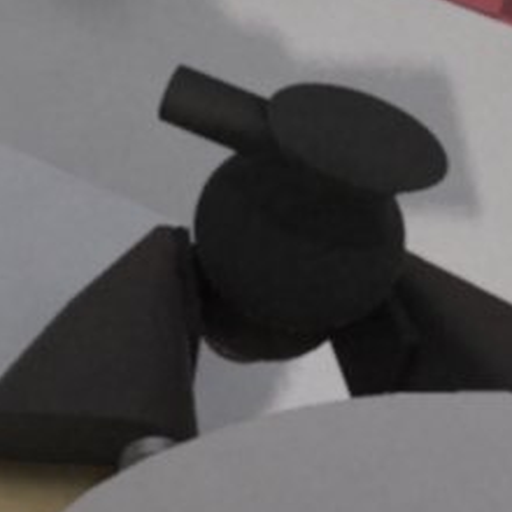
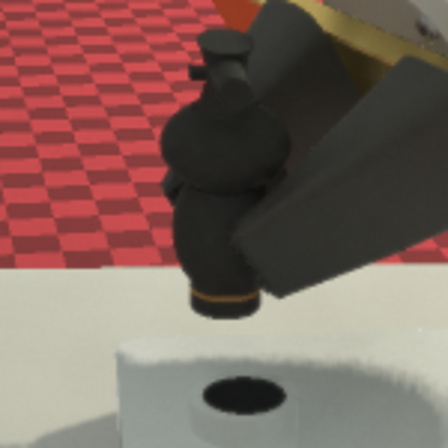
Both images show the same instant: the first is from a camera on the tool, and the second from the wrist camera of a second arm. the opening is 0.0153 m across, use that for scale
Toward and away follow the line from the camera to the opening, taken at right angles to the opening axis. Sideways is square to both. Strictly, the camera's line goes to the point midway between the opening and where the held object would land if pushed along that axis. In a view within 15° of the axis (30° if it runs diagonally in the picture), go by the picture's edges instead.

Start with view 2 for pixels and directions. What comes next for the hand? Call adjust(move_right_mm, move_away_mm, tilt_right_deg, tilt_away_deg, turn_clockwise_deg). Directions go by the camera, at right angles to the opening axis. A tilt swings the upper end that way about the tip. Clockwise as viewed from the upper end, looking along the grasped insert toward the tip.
adjust(3.5, -15.4, 0, 0, 0)
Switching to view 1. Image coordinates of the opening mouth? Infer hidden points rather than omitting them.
(137, 314)
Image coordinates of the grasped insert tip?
(240, 323)
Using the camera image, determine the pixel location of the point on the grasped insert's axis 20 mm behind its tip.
(273, 269)
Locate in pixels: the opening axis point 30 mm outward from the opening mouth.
(153, 234)
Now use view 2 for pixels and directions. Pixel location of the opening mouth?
(244, 395)
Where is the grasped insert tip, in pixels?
(225, 305)
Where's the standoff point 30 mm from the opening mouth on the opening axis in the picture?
(245, 239)
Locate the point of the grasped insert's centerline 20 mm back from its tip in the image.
(225, 202)
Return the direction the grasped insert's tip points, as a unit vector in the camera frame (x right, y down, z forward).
[-0.03, 0.85, 0.53]
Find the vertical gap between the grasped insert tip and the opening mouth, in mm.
10.8
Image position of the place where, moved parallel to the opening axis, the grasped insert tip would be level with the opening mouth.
(225, 358)
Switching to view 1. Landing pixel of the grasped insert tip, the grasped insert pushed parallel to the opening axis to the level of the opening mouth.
(227, 344)
